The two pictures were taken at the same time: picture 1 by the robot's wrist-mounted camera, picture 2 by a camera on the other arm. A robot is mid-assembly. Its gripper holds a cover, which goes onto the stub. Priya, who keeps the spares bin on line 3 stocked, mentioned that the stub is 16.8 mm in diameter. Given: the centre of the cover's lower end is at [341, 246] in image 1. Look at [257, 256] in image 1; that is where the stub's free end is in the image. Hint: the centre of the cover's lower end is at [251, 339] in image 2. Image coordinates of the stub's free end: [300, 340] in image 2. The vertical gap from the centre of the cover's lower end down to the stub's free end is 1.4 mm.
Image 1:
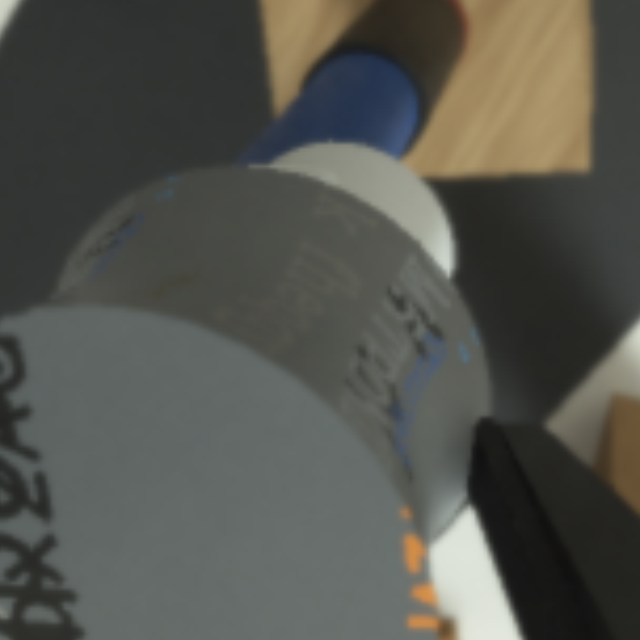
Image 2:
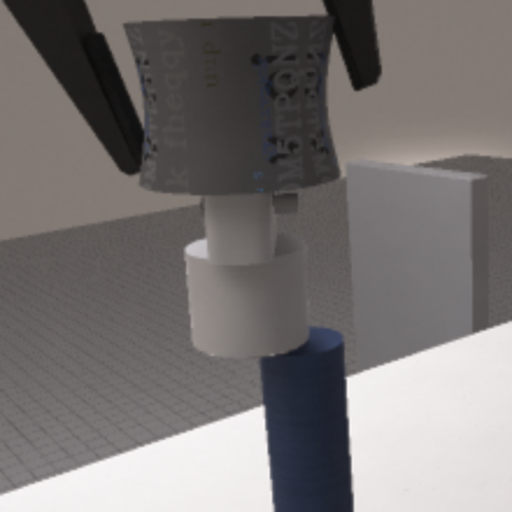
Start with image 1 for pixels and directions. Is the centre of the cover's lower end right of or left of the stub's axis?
Right
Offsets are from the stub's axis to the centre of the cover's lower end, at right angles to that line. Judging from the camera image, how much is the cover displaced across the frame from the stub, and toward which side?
9.1 mm toward the right
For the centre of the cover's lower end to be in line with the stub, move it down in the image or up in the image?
Down
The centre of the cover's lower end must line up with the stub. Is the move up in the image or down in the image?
Down
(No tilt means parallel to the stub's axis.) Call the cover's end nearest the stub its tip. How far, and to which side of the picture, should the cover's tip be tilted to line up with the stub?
2° to the left
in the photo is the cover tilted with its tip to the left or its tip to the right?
right
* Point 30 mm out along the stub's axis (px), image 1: [169, 382]
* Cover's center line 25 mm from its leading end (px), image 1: [277, 351]
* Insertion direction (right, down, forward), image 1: [0.29, -0.28, 0.91]
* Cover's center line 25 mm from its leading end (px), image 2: [243, 210]
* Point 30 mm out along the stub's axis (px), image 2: [288, 186]
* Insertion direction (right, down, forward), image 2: [0.06, 0.94, 0.32]
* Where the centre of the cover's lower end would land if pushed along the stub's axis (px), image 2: [251, 345]
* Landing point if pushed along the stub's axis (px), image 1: [344, 242]
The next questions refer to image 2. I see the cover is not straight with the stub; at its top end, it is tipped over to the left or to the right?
It is tipped to the right.
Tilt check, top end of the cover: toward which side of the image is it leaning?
Right
